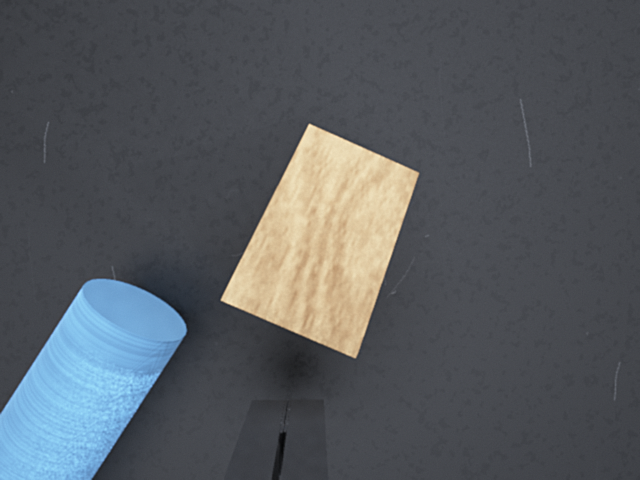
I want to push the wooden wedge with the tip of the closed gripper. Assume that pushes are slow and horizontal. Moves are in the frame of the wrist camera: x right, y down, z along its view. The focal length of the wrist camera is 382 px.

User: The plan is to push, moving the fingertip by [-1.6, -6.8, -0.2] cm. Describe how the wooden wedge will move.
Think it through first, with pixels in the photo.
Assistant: The push goes from [288, 418] to [243, 238].
In the photo, it goes mostly up.
The center of mass is at [319, 253].
The push's line passes left of the center of mass.
Pushing up, left of the center of mass, turns it clockwise.
Answer: It slides, and turns clockwise by about 35° (seen from above).
